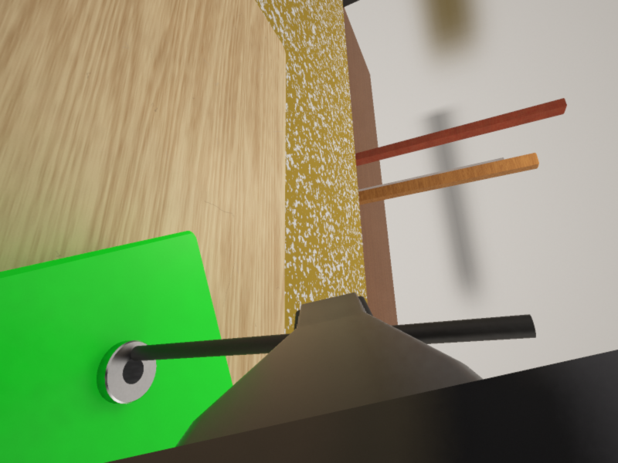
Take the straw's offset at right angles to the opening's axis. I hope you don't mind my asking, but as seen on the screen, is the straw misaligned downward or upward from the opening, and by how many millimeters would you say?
Upward, 4.8 mm
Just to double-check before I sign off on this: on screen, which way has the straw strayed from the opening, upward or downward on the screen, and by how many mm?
Upward, 4.8 mm
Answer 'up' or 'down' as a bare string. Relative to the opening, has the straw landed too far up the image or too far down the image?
up
